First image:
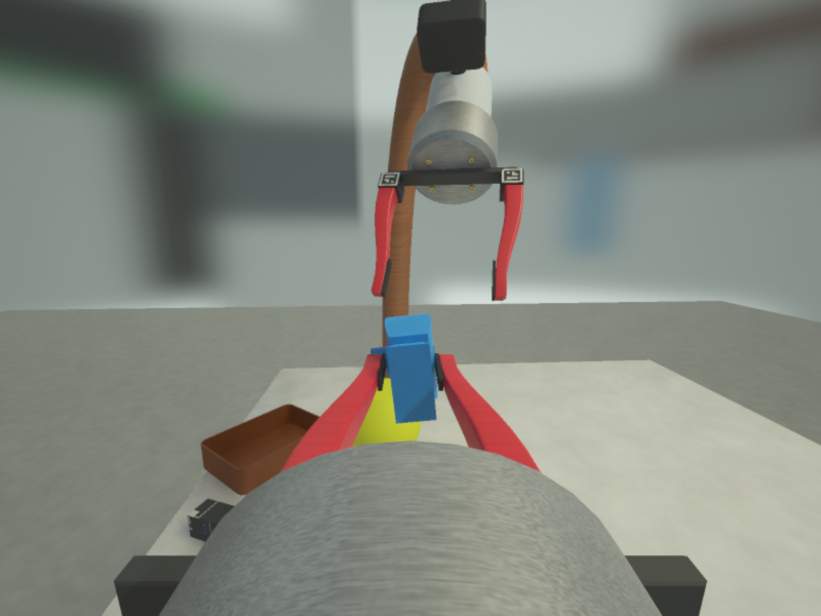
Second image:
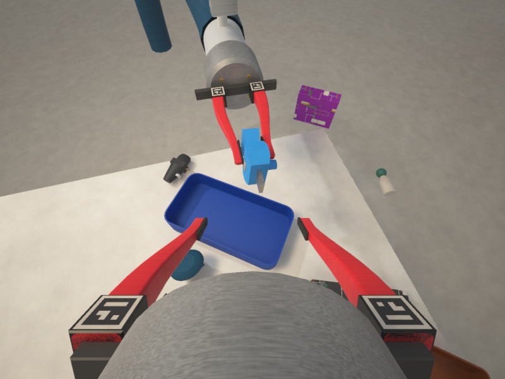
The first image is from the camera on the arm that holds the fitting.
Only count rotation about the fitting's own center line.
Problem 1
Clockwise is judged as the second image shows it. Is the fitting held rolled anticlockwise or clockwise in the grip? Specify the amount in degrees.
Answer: 6° clockwise

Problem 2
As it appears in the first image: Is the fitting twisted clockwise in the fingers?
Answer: No

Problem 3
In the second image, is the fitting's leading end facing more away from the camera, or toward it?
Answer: Toward
